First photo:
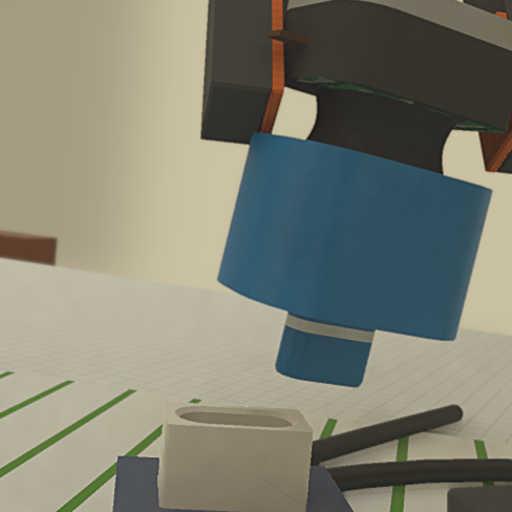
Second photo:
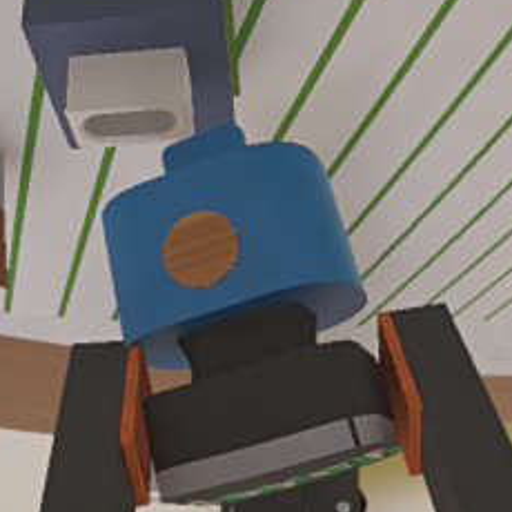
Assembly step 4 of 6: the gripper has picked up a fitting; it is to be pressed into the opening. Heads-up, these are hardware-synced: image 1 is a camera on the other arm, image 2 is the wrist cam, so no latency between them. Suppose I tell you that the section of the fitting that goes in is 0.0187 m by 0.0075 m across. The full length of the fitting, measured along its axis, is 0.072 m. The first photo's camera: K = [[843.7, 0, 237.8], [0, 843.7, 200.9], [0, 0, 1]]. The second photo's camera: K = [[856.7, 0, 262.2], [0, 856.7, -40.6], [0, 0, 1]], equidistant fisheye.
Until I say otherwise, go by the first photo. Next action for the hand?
Swing the fitting's tail end 9° left, pivoting on its tip. Roll it 17° clockwise, as seen from its tail end. Move the fitting 15 mm left and 6 mm to the near side. Then guide it straight in.
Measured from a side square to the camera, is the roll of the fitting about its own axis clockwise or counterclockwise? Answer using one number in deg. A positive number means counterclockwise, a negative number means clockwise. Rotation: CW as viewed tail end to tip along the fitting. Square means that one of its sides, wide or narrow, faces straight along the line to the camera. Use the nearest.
32
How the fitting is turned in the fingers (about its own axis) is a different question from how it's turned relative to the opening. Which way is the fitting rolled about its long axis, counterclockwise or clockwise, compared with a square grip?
counterclockwise
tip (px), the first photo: (318, 378)
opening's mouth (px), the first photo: (236, 416)
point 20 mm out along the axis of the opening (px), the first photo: (245, 309)
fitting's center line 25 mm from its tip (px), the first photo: (349, 252)
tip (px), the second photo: (201, 142)
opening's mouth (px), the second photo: (131, 126)
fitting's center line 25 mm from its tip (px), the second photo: (227, 248)
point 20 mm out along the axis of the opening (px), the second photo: (131, 207)
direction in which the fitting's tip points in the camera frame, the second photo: [-0.24, -0.72, 0.65]
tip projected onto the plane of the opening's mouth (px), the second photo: (199, 112)
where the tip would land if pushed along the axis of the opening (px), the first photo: (314, 416)
